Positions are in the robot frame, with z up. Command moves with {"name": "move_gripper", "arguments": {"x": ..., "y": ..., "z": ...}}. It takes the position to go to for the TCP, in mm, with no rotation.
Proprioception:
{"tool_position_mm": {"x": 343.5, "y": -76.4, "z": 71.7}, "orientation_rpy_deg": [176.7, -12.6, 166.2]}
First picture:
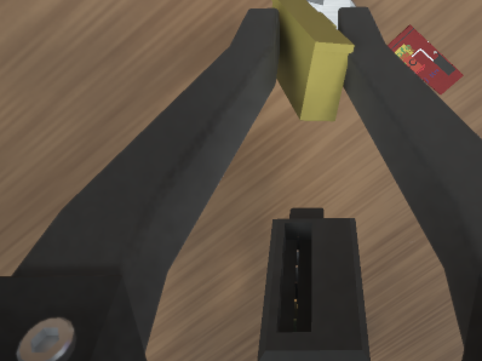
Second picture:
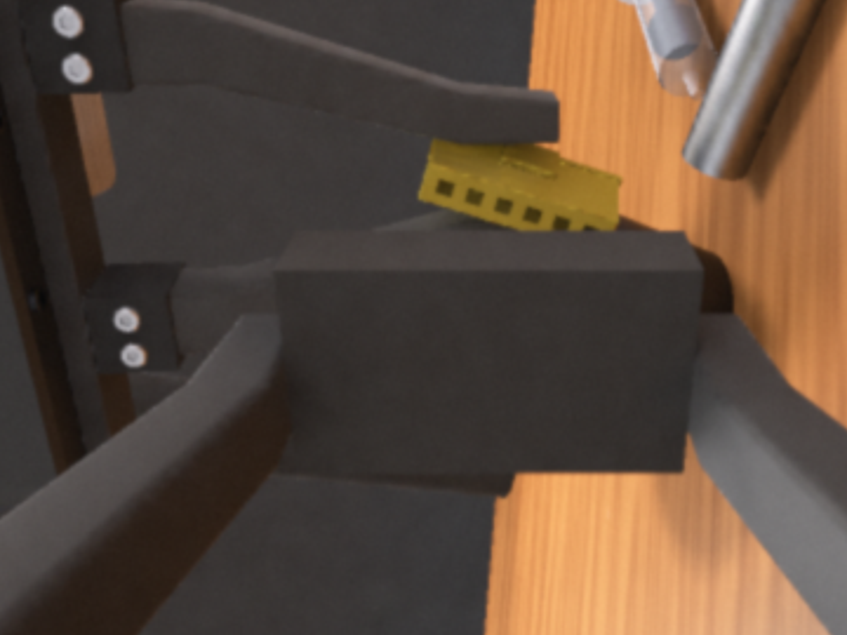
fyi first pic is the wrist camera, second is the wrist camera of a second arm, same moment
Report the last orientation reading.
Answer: [176.7, -12.6, 166.2]
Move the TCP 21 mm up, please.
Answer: {"name": "move_gripper", "arguments": {"x": 343.5, "y": -76.4, "z": 92.7}}
